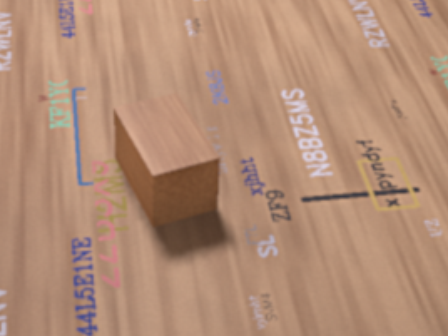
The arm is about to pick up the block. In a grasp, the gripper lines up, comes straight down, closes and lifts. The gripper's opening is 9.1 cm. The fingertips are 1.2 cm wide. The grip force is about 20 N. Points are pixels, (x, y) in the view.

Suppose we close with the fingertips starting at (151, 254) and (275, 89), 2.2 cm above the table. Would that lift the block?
No
